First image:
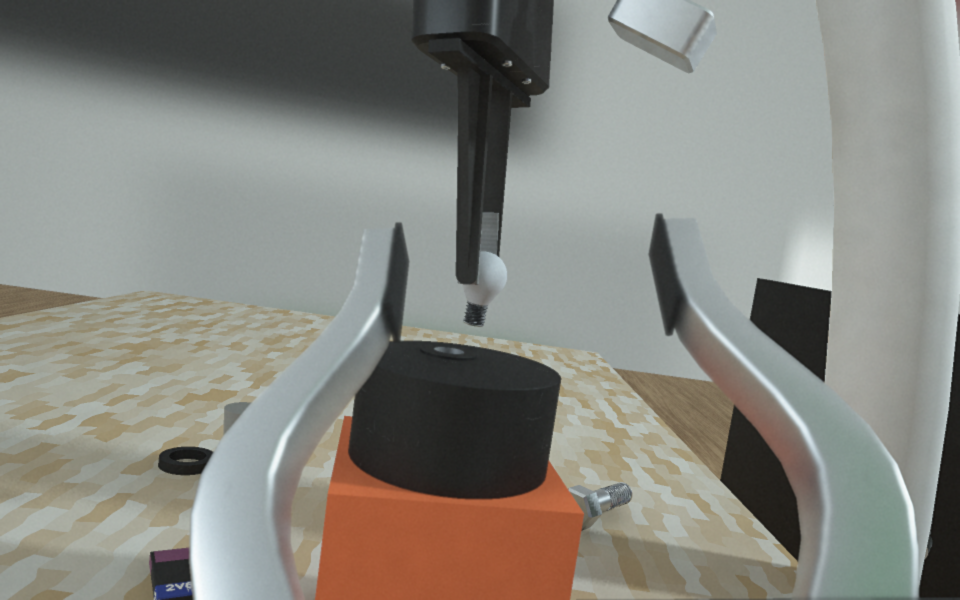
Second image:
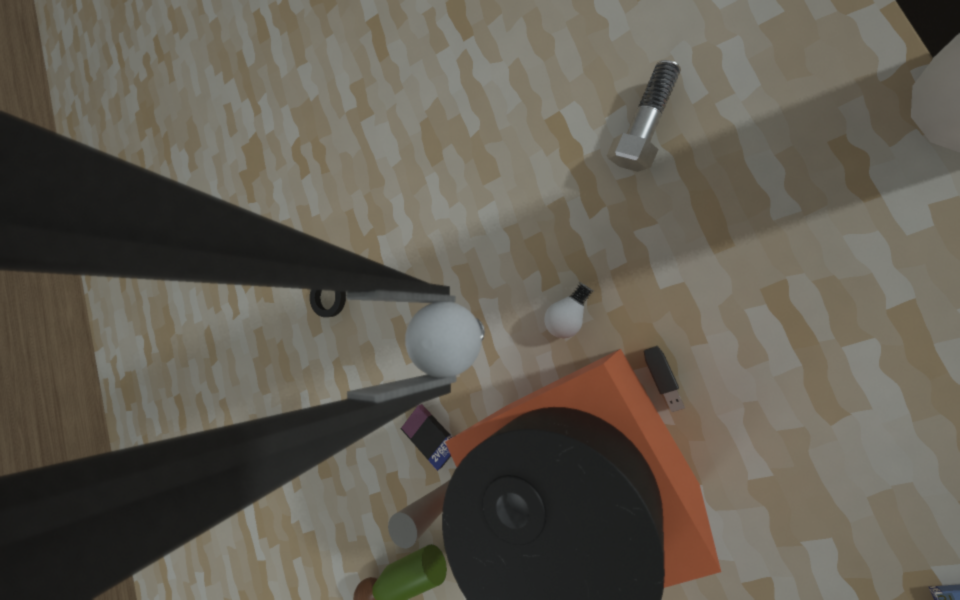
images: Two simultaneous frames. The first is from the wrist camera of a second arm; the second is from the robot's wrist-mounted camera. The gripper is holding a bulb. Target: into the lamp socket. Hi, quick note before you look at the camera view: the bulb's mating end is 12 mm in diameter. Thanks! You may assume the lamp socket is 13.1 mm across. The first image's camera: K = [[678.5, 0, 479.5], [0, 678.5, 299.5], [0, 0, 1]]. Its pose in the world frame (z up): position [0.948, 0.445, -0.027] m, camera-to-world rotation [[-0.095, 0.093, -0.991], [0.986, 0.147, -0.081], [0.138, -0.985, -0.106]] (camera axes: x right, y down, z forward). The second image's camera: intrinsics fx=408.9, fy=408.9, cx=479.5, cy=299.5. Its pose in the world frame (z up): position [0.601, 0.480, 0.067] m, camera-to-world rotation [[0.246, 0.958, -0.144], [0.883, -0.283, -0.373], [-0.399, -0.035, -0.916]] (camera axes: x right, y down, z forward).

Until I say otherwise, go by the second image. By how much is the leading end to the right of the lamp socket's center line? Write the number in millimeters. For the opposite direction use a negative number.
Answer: -15.8
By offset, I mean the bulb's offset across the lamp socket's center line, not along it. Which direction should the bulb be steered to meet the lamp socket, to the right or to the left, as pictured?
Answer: It should be steered to the right.
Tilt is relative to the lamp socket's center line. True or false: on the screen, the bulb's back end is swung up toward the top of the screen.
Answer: False
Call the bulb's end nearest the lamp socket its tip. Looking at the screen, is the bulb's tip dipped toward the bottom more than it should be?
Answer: No
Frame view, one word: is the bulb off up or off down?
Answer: up
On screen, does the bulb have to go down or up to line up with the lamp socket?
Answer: Down
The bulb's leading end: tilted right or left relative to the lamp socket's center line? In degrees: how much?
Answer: 5.1° left
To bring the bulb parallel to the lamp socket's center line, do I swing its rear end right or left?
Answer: left
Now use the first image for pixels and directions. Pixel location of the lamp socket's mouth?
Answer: x=449, y=350
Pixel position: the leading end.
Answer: x=473, y=323
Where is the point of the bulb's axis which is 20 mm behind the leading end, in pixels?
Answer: x=480, y=287
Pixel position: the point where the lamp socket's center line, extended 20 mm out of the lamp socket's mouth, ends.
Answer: x=455, y=305
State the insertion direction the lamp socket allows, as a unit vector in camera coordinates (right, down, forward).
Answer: [-0.14, 0.98, 0.11]
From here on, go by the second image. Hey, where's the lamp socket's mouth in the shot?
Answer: x=512, y=510
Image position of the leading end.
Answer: x=471, y=331
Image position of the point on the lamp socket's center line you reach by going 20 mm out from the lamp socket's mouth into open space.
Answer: x=492, y=537
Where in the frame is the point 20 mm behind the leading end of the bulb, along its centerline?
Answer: x=451, y=337
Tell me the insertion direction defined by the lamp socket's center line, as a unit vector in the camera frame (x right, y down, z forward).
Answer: [0.40, 0.04, 0.92]
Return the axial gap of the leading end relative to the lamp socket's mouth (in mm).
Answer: 3.3
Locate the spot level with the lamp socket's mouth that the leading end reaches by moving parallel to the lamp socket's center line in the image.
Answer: x=474, y=331
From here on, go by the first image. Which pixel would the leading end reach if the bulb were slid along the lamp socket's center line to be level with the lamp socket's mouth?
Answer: x=472, y=329
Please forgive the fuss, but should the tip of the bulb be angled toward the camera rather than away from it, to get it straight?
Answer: Yes
